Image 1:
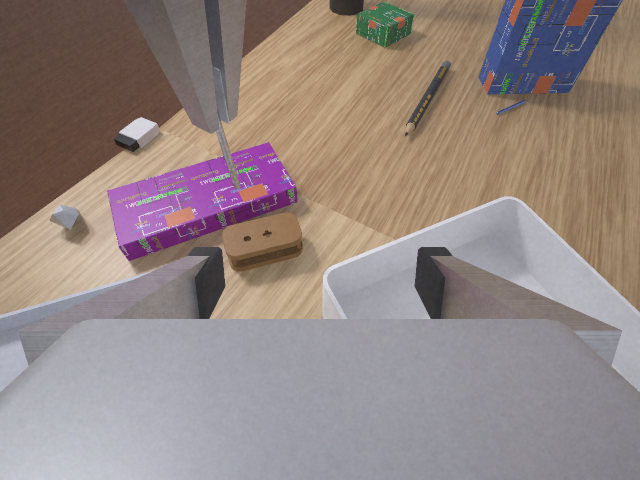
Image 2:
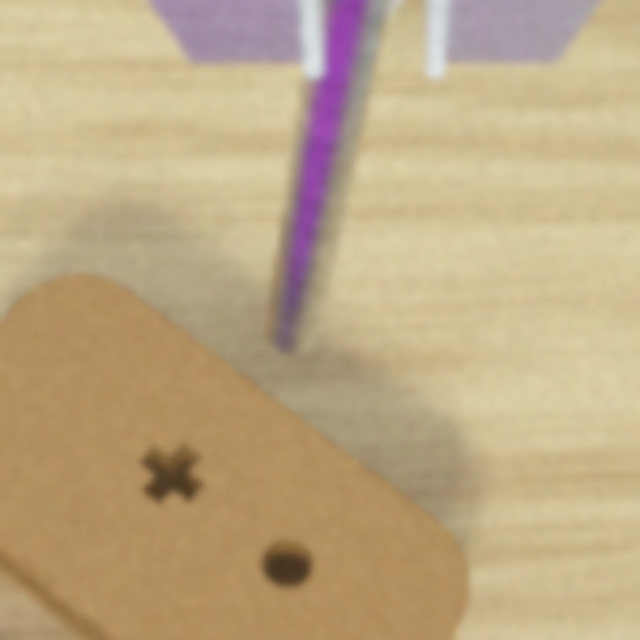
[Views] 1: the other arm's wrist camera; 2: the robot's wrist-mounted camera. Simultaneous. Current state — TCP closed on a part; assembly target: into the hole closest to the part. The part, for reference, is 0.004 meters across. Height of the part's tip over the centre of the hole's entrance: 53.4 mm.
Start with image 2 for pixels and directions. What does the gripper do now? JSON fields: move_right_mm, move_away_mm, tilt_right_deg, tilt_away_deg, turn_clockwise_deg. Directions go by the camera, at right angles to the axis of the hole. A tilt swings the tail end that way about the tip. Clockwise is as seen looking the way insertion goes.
{"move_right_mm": 0.0, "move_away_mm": -2.4, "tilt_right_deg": -3, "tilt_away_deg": 0, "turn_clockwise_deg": 0}
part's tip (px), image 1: [237, 186]
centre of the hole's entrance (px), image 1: [247, 238]
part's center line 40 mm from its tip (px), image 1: [220, 133]
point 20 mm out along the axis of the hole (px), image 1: [242, 220]
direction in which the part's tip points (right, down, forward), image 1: [0.03, 0.55, 0.83]
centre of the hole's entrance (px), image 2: [287, 562]
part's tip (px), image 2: [292, 328]
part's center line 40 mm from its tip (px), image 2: [343, 51]
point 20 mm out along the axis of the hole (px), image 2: [288, 500]
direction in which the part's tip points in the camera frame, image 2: [-0.10, 0.47, 0.88]
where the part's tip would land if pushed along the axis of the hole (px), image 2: [287, 538]
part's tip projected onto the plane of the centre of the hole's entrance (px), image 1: [250, 240]
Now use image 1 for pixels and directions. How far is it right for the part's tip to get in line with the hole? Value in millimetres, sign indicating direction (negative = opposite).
-2
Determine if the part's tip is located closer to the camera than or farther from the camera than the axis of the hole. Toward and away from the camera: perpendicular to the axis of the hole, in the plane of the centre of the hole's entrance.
closer
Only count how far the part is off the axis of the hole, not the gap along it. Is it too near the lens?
Yes
